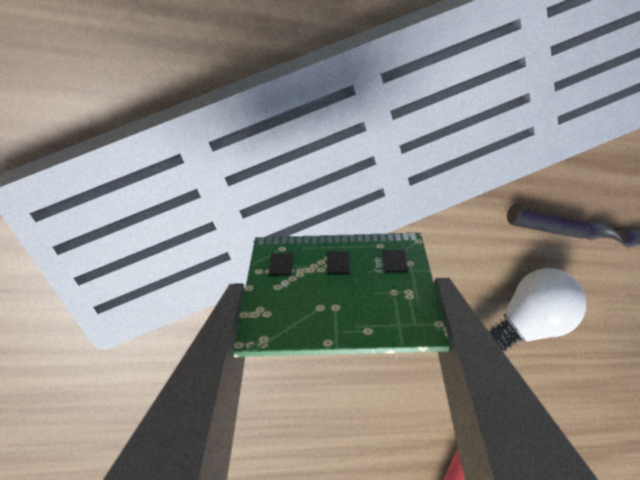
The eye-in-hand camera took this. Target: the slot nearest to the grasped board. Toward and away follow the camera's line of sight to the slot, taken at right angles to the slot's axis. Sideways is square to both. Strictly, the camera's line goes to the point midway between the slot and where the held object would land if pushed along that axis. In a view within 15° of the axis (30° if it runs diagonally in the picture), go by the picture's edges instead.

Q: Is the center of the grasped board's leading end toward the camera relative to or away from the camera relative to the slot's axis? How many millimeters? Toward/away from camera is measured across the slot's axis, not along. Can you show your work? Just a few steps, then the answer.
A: Leading end at [337, 236], slot at [308, 187]
Gap along the axis ≈ 35.5 mm
Pushed straight in, it lands at [307, 182]
Its miss has a component of 5.2 px toward the camera
Scale that way ≈ 2.8 px/mm
Offset = 5.2 / 2.8 = 1.9 mm
=> Toward, 1.9 mm
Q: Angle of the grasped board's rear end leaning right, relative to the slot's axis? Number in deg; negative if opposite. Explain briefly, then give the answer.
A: Leading end at [337, 236]
30 mm back along its center line: [339, 305]
If it were straight, that would be at [373, 301]
The difference has a component of 31.5 px left
At about 4.41 px/mm, that's 31.5 / 4.41 = 7.1 mm
Its rear end leans asin(7.1 / 30) = 14° that way, so its leading end points right
=> -14
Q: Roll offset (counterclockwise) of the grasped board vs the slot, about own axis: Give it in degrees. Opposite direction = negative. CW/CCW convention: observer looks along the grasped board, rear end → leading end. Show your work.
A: Across its leading end, its midline runs from [256, 239] to [419, 234]
Matched to the slot, that would run from [261, 257] to [417, 215]
So it's rolled about 15° clockwise
=> -15
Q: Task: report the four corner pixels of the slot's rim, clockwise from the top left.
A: [238, 210], [374, 155], [376, 164], [242, 219]
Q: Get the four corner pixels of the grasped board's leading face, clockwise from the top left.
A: [256, 236], [419, 231], [419, 237], [256, 241]
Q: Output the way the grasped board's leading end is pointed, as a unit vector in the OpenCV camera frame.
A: [0.00, -0.51, 0.86]
